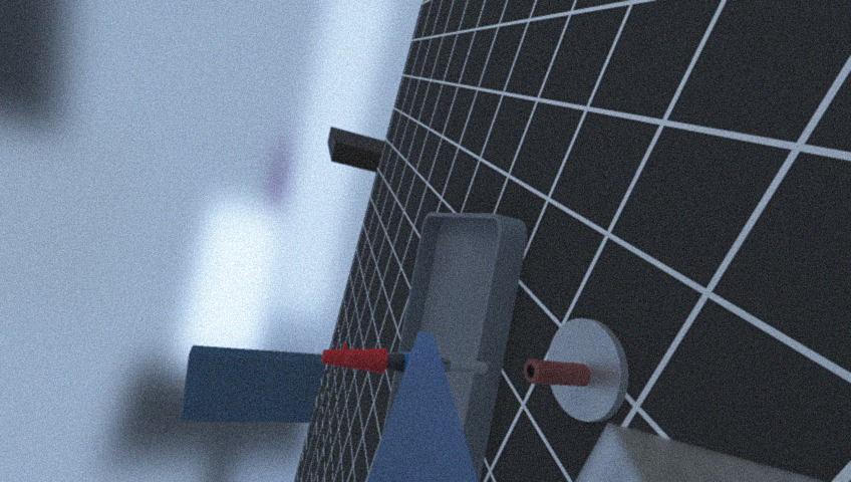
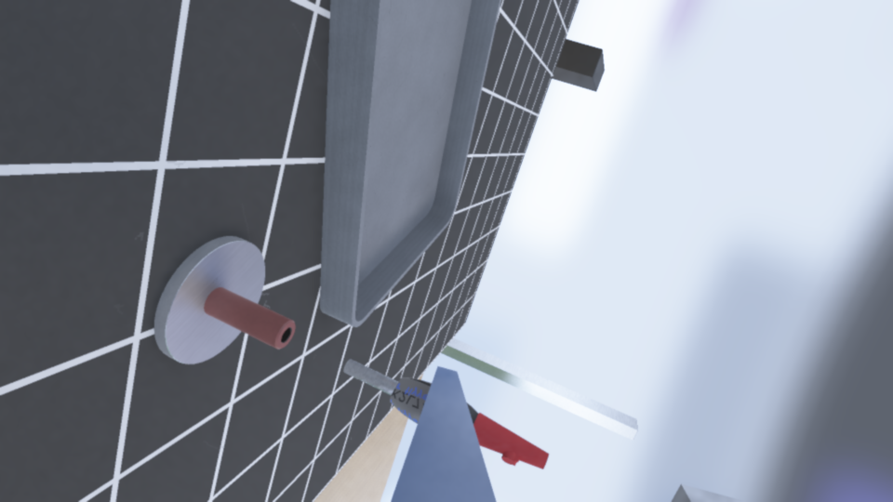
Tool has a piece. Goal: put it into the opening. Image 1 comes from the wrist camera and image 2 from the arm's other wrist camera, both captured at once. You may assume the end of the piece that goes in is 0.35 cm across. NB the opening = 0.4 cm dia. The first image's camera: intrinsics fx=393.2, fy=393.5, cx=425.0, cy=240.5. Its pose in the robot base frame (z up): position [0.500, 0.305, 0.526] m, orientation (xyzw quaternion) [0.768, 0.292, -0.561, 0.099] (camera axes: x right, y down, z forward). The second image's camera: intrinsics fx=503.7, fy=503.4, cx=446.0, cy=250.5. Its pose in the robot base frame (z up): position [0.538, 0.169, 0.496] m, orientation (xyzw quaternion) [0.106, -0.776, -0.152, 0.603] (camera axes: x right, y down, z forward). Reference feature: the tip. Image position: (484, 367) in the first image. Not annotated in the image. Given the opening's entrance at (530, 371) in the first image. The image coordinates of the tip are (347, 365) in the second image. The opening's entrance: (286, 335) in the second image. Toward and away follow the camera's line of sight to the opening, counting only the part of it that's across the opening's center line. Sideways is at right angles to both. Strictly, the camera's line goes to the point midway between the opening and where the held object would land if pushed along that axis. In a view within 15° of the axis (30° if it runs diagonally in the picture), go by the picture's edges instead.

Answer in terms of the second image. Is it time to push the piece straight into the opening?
Yes. It's lined up and straight, so push it straight in.
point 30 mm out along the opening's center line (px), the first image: (451, 365)
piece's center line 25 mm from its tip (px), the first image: (412, 362)
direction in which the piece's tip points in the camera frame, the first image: [0.92, 0.17, 0.35]
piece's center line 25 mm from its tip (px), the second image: (438, 409)
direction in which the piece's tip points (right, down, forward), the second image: [-0.90, -0.36, 0.23]
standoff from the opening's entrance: 18.2 mm
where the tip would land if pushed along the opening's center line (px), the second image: (286, 336)
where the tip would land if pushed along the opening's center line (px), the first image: (530, 371)

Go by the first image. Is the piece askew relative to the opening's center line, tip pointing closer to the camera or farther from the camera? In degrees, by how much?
0.0 degrees
